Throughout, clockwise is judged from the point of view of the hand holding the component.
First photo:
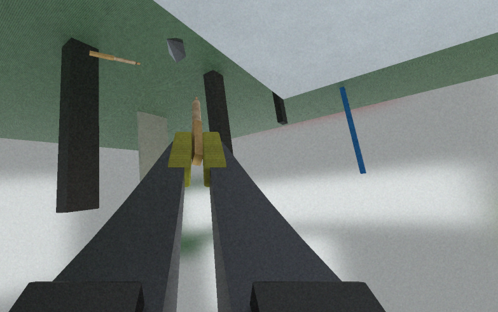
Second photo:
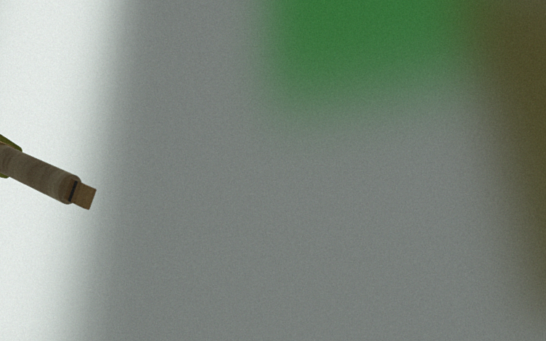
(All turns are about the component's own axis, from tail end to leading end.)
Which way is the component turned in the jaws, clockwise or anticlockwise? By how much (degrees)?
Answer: clockwise, 13 deg
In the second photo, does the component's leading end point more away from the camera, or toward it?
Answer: toward
